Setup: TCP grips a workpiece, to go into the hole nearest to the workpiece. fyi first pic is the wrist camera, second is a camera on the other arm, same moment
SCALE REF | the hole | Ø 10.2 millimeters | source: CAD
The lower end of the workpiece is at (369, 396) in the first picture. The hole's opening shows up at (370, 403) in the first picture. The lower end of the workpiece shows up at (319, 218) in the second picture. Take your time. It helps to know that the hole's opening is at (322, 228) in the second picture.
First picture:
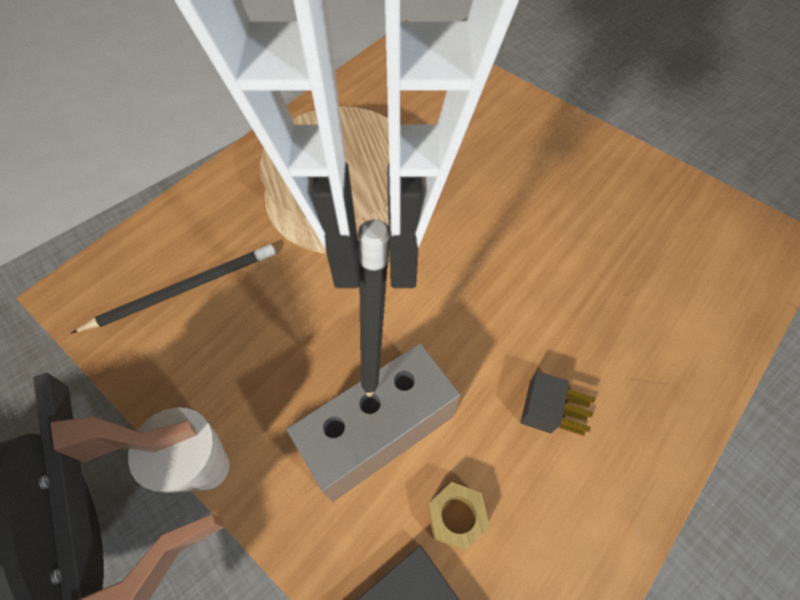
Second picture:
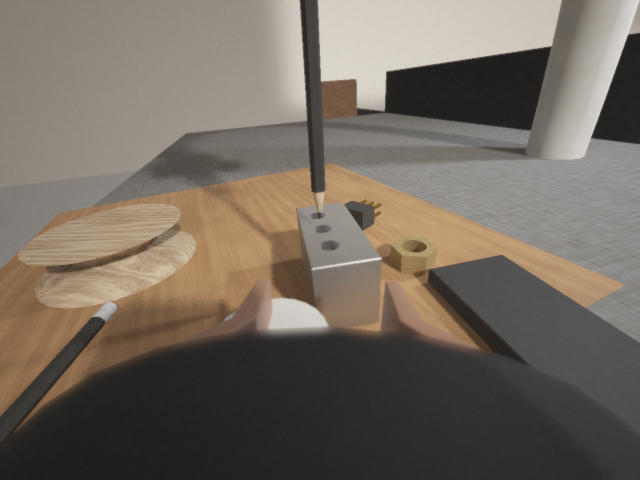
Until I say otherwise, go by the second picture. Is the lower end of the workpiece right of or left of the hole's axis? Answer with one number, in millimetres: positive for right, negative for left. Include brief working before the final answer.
Lower end at (319, 218), hole at (322, 228)
Gap along the axis ≈ 6.3 mm
Pushed straight in, it lands at (320, 228)
Its miss has a component of 2.0 px left
Scale that way ≈ 1.77 px/mm
Offset = 2.0 / 1.77 = 1.1 mm
Answer: -1.1
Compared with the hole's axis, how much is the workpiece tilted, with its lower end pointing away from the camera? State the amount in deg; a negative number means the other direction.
-3
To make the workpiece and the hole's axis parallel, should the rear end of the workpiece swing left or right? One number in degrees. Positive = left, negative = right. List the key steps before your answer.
Lower end at (319, 218)
50 mm back along its center line: (315, 120)
If it were straight, that would be at (312, 121)
The difference has a component of 2.8 px right
At about 2.1 px/mm, that's 2.8 / 2.1 = 1.3 mm
Its rear end leans asin(1.3 / 50) = 1° that way, so its lower end points left
Answer: 1
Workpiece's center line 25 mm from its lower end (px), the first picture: (370, 377)
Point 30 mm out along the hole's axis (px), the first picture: (366, 381)
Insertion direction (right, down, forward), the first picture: [0.00, 0.48, 0.88]
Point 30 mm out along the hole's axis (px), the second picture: (318, 176)
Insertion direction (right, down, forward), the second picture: [0.07, 0.88, 0.48]
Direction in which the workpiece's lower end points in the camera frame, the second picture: [0.04, 0.90, 0.43]
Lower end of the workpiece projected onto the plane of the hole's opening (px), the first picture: (370, 400)
